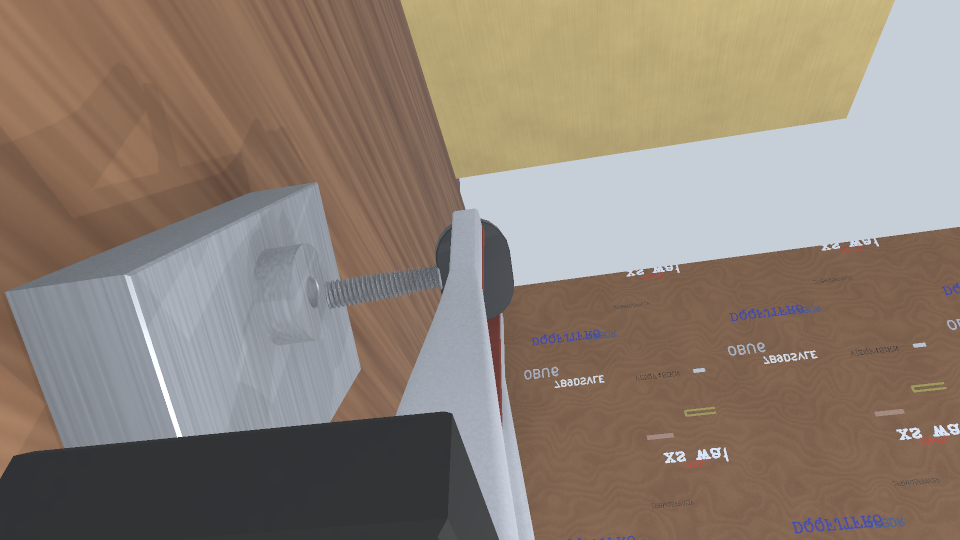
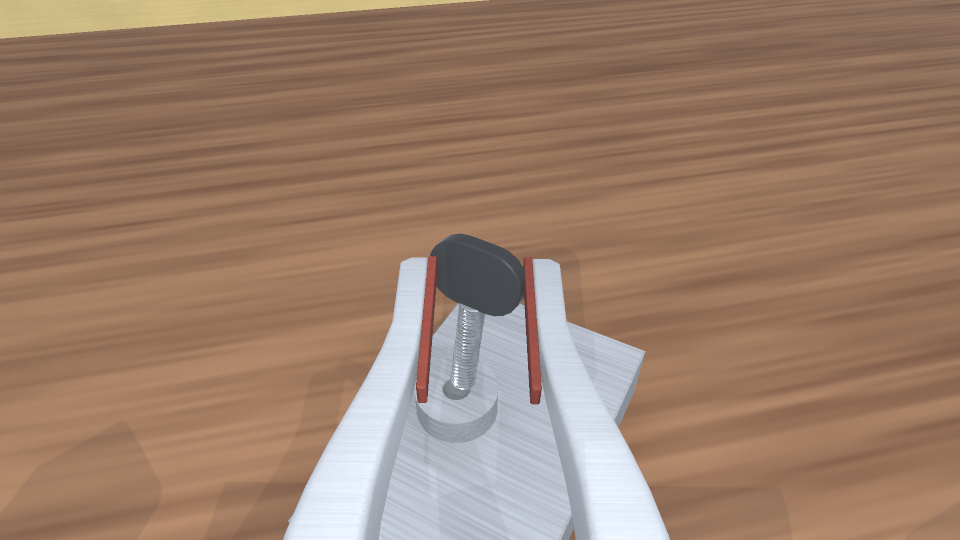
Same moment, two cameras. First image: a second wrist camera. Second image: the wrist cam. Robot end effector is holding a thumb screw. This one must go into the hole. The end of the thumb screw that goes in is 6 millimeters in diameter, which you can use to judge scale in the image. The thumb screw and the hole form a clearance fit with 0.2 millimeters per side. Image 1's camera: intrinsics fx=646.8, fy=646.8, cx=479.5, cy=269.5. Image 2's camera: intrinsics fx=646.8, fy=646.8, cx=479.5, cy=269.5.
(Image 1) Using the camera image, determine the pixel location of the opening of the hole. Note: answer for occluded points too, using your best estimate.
(313, 291)

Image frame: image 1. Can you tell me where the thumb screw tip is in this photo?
(327, 295)

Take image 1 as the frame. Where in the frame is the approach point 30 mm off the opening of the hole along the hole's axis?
(458, 271)

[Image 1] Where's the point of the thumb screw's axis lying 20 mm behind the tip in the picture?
(425, 278)

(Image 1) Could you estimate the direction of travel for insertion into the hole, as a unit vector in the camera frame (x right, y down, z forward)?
[-0.98, 0.14, 0.12]

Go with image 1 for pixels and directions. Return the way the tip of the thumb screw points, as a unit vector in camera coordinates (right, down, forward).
[-0.98, 0.17, -0.07]

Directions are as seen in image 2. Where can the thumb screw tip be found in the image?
(462, 381)

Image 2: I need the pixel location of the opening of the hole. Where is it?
(456, 388)

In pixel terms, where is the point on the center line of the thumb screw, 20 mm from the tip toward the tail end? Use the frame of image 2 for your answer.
(471, 314)

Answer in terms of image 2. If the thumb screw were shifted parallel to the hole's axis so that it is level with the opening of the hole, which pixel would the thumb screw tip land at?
(462, 388)

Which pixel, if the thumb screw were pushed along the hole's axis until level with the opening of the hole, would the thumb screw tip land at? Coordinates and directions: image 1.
(315, 297)

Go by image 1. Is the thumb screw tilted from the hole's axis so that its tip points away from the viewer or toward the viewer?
toward

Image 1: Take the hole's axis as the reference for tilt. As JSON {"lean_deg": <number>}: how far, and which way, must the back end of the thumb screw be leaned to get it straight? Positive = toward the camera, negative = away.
{"lean_deg": 11}

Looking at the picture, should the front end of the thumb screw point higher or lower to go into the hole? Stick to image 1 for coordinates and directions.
higher

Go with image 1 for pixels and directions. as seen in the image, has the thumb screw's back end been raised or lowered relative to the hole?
it's been raised.

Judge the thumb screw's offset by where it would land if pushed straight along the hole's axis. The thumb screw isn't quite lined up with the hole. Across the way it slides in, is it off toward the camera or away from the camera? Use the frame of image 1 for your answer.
away

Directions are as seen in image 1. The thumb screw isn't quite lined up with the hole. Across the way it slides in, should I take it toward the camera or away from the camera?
toward

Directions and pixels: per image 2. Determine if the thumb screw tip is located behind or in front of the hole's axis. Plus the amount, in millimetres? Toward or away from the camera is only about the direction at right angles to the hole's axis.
in front, 0.2 mm

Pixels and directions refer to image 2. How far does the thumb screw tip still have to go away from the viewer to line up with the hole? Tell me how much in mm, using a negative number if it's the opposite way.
0.2

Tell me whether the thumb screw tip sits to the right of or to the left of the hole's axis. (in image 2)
right

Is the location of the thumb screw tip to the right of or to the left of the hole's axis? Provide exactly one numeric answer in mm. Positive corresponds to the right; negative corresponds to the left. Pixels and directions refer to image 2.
1.5

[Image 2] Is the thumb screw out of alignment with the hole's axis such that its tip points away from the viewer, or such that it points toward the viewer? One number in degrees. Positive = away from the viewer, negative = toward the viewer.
-9
